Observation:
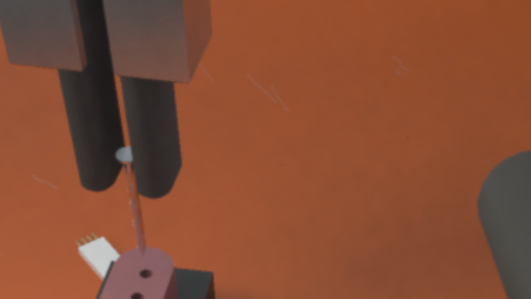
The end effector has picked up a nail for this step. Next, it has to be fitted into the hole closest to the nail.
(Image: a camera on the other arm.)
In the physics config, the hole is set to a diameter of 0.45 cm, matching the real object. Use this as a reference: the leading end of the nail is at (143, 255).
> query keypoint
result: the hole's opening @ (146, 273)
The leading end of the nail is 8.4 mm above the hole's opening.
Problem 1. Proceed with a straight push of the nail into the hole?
Yes. It's lined up and straight, so slide it straight in.
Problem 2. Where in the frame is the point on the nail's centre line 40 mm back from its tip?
(128, 160)
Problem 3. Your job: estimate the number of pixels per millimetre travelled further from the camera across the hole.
2.0
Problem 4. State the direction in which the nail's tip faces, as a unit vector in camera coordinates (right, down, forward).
[-0.01, 0.67, 0.74]
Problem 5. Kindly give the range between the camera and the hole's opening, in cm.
33.9 cm
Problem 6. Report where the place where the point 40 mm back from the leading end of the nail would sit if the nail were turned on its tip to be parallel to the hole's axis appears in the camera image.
(128, 160)
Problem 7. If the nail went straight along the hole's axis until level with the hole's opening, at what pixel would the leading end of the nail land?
(145, 273)
